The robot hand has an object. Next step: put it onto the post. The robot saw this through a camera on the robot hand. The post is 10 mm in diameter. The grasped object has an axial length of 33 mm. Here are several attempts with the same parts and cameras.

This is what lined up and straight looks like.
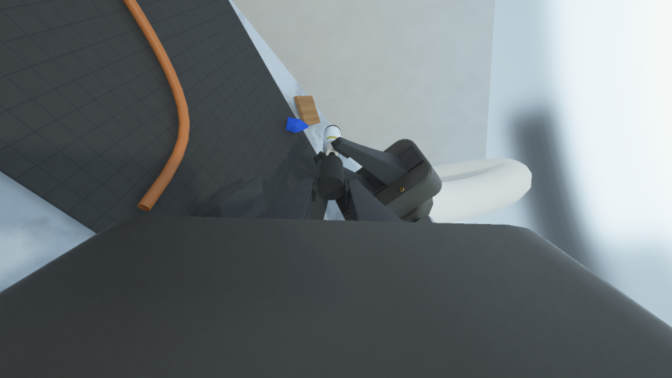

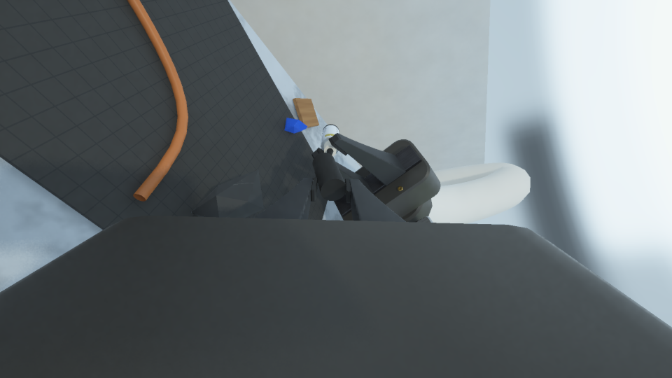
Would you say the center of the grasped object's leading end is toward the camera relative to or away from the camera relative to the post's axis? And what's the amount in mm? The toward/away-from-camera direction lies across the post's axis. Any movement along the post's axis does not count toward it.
Away, 1 mm

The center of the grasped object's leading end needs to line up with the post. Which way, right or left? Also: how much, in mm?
Right, 4 mm

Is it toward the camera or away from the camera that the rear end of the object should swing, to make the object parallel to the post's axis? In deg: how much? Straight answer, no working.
Toward, 6°

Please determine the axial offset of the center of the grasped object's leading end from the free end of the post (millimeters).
13 mm

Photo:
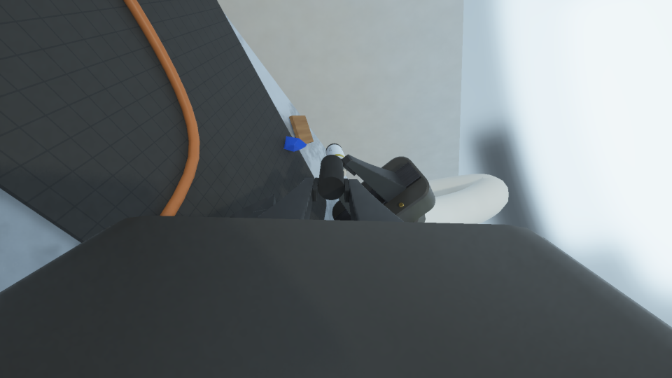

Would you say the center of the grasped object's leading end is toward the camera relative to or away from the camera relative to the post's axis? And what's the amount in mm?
Toward, 12 mm

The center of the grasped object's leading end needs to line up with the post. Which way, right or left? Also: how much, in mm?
Right, 5 mm

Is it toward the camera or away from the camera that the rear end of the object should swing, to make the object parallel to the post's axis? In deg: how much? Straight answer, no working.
Toward, 3°

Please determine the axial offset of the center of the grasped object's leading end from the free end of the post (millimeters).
5 mm

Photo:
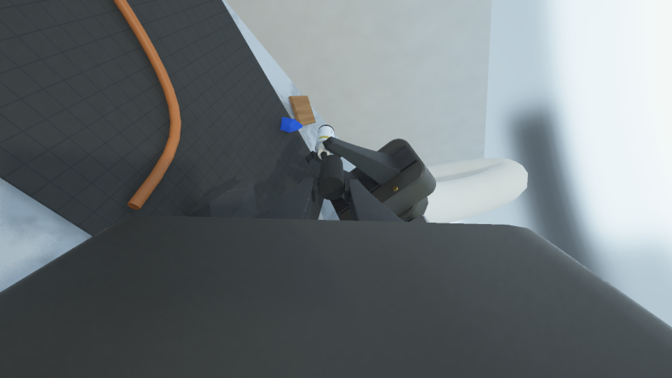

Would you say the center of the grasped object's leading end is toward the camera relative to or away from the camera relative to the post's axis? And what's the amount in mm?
Toward, 1 mm

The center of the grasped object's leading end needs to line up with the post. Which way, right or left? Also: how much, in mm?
Left, 6 mm

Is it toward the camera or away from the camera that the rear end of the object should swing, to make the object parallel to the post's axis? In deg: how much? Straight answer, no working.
0°

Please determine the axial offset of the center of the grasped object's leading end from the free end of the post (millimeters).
12 mm

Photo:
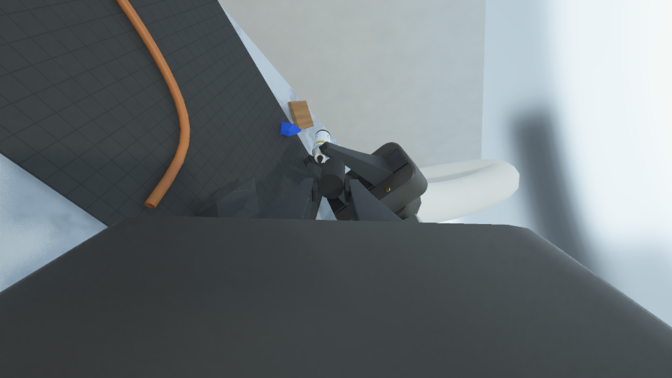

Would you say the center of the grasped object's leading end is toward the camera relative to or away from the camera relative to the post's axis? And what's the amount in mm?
Toward, 8 mm

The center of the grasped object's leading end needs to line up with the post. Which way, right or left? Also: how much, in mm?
Left, 11 mm

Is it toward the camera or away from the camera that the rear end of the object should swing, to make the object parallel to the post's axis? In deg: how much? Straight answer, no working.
Away, 6°

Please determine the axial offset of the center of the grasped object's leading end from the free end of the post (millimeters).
26 mm

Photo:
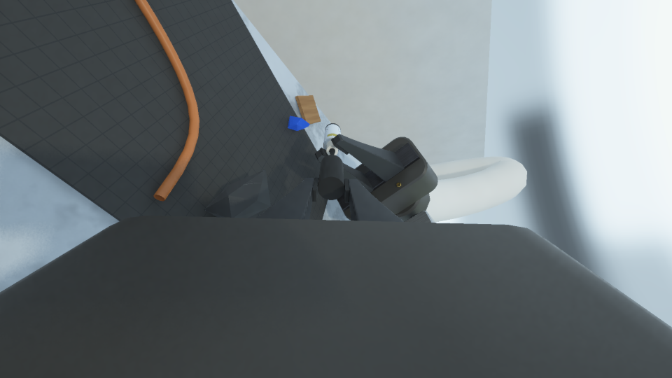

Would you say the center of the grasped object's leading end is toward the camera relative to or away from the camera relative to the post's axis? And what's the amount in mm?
Toward, 2 mm

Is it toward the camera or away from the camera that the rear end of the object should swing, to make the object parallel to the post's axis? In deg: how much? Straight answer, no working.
0°

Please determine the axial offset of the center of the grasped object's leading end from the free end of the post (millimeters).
23 mm

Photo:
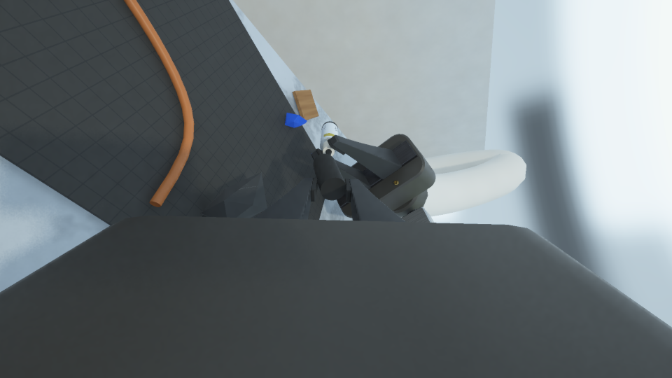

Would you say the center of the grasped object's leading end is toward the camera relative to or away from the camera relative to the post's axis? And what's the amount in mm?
Toward, 4 mm

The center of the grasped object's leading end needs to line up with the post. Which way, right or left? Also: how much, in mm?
Right, 3 mm

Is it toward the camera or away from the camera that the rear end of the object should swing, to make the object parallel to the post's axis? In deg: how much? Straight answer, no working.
Away, 1°

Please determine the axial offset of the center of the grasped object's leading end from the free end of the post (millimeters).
22 mm

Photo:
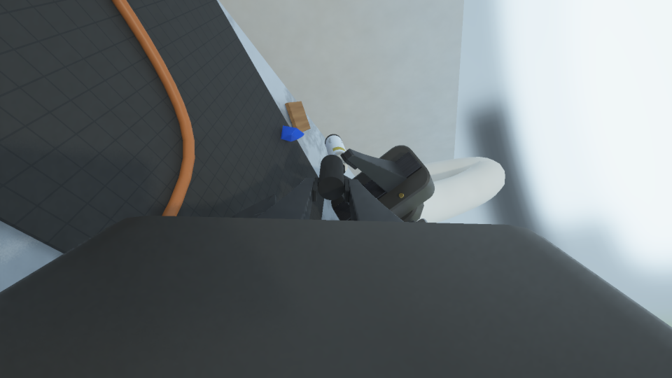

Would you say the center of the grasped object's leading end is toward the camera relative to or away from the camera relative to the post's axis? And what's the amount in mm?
Toward, 8 mm

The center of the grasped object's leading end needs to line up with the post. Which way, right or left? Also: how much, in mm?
Right, 6 mm

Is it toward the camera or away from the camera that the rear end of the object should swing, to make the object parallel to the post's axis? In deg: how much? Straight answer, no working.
Away, 2°

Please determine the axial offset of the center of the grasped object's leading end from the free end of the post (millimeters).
1 mm
